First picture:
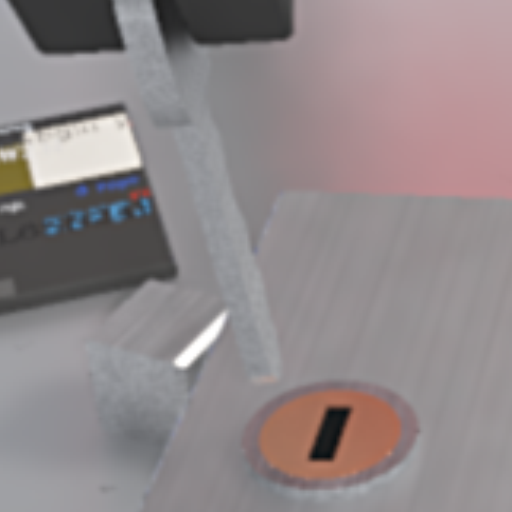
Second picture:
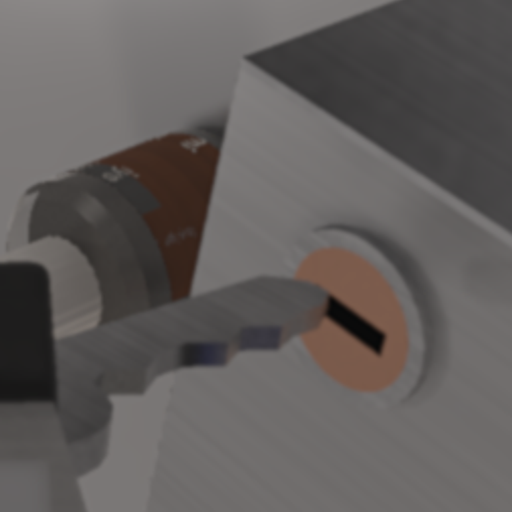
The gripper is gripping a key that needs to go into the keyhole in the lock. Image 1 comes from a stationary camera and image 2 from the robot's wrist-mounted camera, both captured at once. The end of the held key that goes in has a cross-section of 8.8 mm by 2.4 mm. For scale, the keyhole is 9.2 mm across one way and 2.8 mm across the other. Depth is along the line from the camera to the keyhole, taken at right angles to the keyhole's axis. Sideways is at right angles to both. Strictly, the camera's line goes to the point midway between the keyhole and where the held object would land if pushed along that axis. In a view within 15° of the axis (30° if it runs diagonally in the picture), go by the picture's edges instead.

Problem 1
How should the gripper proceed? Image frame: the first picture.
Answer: Tilt the key's back end 7.2° to the right, pivoting on its leading end. Turn it 10.5° clockwise, as seen from its back end. Shift the key 5.4 mm to the right and 2.2 mm nearer to the camera. Then guide it straight in.
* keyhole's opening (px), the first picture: [330, 433]
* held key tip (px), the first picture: [269, 375]
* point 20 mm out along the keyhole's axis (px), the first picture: [310, 274]
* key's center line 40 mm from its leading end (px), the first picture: [170, 40]
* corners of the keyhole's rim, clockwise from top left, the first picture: [326, 405], [353, 407], [333, 462], [306, 460]
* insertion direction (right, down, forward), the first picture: [0.07, 0.88, 0.48]
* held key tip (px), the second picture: [316, 297]
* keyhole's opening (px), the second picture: [348, 319]
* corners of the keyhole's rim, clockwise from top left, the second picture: [316, 283], [387, 334], [380, 357], [311, 306]
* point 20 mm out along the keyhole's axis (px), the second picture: [204, 391]
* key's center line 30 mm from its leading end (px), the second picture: [87, 373]
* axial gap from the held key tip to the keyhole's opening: 6.9 mm
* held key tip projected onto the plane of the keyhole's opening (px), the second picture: [364, 274]
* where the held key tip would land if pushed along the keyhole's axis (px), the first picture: [276, 428]

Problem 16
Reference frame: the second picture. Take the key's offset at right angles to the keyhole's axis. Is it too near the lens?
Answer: Yes

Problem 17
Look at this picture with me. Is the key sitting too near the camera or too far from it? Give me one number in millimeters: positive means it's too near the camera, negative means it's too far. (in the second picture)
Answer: +4.9 mm
